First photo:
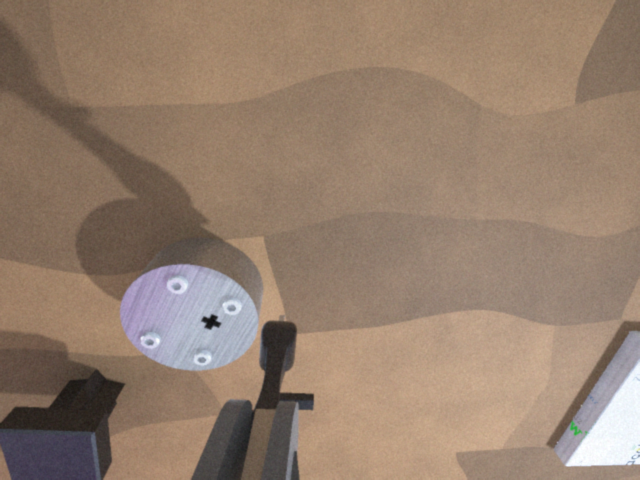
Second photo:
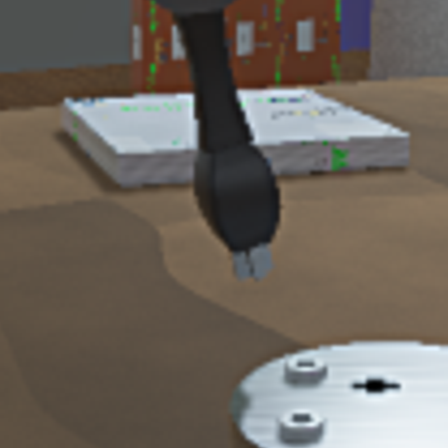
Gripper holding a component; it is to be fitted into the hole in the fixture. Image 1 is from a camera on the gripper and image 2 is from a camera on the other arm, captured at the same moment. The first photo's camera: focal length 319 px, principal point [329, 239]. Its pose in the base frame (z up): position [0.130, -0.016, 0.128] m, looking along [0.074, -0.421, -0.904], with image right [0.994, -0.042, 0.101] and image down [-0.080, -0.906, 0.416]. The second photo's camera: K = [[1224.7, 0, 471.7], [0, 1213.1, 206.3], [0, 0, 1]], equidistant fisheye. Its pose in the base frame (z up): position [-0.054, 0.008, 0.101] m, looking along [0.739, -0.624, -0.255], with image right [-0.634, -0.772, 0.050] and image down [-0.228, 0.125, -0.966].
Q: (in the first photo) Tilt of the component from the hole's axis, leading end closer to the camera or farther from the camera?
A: Farther
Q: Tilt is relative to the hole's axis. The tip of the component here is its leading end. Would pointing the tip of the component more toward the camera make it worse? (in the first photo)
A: No
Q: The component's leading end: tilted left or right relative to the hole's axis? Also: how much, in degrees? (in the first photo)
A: Right, 5°
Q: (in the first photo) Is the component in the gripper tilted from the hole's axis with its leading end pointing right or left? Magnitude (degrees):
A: Right, 5°
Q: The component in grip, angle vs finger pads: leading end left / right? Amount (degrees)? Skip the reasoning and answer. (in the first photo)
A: Left, 5°
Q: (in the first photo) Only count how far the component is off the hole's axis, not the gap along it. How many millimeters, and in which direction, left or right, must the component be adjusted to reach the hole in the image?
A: 25.4 mm, left
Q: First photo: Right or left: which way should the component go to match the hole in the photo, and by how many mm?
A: Left, 25.4 mm
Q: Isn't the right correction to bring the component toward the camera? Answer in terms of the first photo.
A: No
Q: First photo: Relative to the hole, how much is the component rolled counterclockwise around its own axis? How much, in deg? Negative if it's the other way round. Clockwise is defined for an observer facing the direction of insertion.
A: 24
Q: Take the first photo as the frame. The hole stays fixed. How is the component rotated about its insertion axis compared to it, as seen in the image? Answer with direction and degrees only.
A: counterclockwise 24 degrees
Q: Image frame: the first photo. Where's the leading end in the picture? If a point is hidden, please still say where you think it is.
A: [281, 323]
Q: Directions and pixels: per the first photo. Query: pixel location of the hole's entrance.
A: [211, 322]
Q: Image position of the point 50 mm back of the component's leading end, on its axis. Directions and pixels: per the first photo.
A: [264, 430]
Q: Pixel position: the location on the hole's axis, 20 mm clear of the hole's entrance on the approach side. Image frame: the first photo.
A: [197, 360]
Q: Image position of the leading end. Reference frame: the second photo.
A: [254, 273]
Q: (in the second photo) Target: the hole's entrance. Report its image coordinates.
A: [375, 385]
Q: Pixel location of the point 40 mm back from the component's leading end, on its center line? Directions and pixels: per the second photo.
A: [206, 51]
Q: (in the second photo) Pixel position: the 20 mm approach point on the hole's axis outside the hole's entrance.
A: [379, 266]
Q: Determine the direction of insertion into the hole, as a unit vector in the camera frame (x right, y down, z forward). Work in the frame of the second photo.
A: [-0.05, 0.97, 0.26]
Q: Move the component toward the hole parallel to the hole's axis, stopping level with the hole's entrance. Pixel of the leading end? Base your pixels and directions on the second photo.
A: [255, 336]
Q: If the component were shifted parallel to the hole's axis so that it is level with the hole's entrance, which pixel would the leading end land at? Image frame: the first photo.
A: [282, 303]
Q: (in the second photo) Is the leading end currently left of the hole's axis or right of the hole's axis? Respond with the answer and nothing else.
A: Left
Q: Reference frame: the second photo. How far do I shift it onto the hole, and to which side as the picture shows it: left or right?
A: 20.0 mm to the right
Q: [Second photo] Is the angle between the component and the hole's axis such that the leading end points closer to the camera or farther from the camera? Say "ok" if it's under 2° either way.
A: Farther
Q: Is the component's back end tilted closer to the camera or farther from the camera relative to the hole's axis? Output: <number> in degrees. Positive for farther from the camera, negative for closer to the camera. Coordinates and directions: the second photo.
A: -8
